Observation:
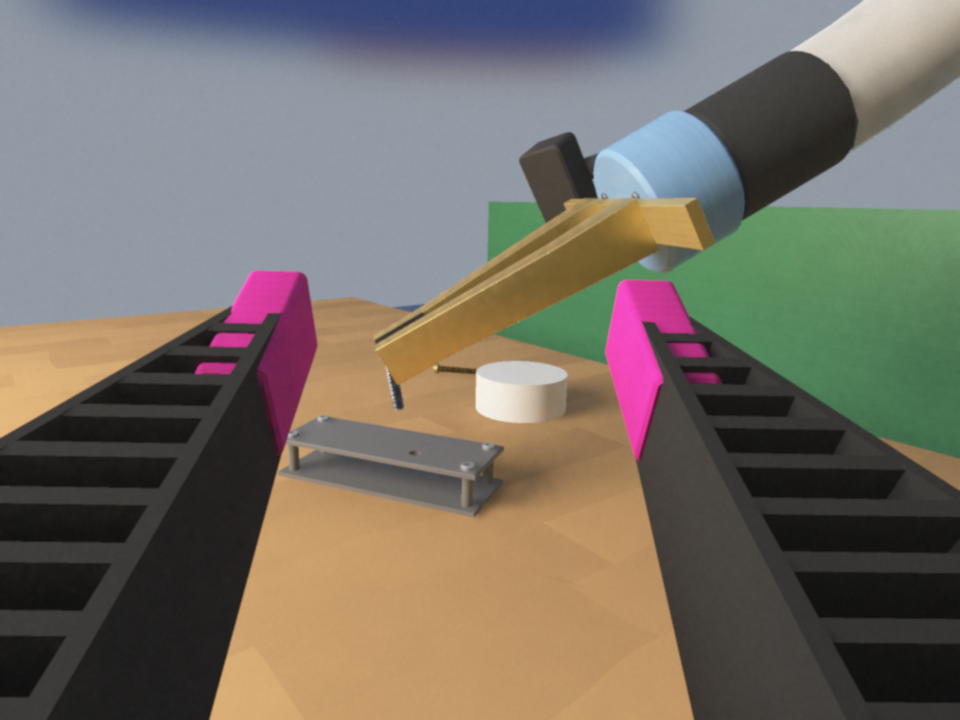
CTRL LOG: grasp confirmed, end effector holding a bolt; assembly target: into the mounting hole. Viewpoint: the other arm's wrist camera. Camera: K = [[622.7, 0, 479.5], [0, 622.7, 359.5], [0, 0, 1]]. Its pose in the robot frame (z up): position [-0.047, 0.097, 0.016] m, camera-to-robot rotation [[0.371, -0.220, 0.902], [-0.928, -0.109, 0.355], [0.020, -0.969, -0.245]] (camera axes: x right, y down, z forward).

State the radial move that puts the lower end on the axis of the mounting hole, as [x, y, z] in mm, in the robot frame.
[-2.6, -9.2, 0.0]
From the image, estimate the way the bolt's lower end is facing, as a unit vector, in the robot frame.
[0.08, -0.15, -0.99]
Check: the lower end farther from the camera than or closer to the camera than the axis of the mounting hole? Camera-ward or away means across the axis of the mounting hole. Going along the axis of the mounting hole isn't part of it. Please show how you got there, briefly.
Lower end at (399, 408), mounting hole at (414, 452)
Gap along the axis ≈ 19.0 mm
Pushed straight in, it lands at (399, 447)
Its miss has a component of 5.6 px farther from the camera
Scale that way ≈ 0.84 px/mm
Offset = 5.6 / 0.84 = 6.7 mm
=> farther
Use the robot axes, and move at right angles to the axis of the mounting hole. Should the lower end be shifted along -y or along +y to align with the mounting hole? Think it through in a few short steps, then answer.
Move right ≈ 6.8 mm, along [0.48, -0.88, 0.00]
Move farther from the camera ≈ -6.6 mm, along [0.88, 0.48, 0.00]
y: 6.8 × -0.88 + -6.6 × 0.48 = -9.2 mm
=> -y
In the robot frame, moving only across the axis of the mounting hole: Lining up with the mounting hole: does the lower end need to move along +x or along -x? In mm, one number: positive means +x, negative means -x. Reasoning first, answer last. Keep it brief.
Move right ≈ 6.8 mm, along [0.48, -0.88, 0.00]
Move farther from the camera ≈ -6.6 mm, along [0.88, 0.48, 0.00]
x: 6.8 × 0.48 + -6.6 × 0.88 = -2.5 mm
=> -2.5
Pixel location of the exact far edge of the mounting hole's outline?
(414, 450)
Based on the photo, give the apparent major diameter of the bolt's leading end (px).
11
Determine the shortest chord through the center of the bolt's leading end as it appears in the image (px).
3
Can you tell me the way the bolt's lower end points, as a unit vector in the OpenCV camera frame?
[0.15, 0.95, 0.26]
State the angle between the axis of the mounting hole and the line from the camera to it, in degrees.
67
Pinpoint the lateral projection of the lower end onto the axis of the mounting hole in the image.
(414, 413)
